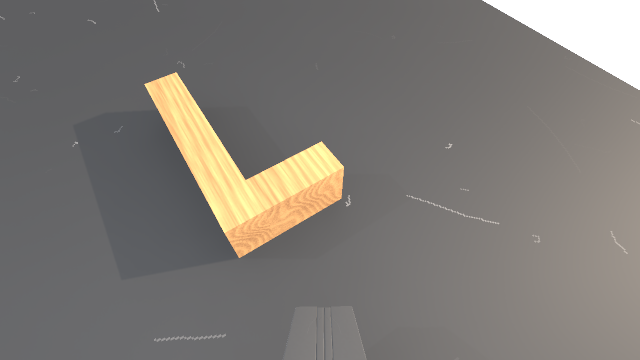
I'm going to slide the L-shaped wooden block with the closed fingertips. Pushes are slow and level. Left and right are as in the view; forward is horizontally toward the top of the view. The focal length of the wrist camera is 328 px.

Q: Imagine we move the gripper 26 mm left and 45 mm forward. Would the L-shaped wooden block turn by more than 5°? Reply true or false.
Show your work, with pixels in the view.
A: The push goes from [324, 338] to [247, 194].
In the view, it goes mostly up.
The center of mass is at [228, 164]. Projected to the push's height, it's at [224, 156].
The push's line passes through the center of mass.
Pushing up, through the center of mass, slides it with almost no turn.
Answer: false
